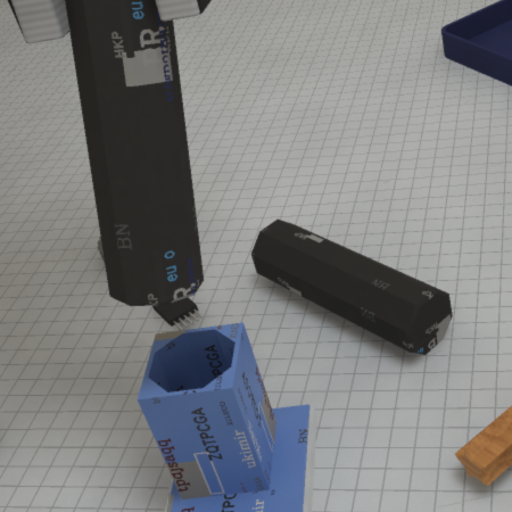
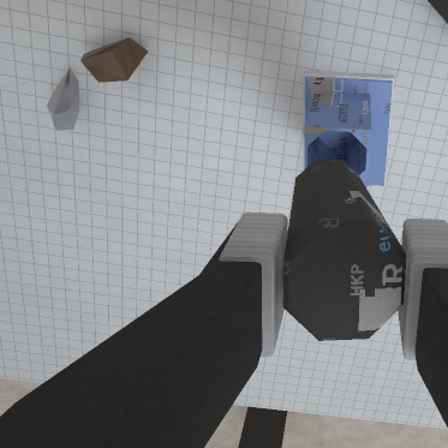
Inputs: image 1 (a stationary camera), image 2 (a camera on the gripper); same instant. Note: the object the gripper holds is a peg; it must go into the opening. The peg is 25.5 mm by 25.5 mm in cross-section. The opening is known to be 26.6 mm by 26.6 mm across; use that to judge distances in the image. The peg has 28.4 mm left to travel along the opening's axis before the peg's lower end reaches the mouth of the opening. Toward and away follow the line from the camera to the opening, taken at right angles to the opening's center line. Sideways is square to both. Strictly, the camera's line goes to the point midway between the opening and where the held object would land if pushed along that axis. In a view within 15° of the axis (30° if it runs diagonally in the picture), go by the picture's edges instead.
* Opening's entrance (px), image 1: [192, 359]
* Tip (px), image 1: [158, 291]
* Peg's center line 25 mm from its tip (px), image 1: [147, 209]
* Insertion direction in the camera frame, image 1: [0.17, 0.80, 0.58]
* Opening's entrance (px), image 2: [337, 157]
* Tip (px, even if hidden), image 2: [327, 190]
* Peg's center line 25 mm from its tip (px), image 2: [330, 205]
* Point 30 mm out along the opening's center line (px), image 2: [333, 192]
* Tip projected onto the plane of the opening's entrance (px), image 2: [332, 158]
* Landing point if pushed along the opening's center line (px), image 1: [185, 360]
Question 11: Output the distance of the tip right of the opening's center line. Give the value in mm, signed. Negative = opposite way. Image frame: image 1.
-2.1
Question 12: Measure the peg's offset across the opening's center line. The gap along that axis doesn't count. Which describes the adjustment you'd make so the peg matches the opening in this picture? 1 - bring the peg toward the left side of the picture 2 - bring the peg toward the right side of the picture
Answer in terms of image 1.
2
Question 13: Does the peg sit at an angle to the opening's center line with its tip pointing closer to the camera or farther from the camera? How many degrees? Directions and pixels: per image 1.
16° closer
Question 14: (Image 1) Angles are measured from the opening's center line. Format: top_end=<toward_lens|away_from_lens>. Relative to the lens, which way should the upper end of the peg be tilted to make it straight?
top_end=toward_lens
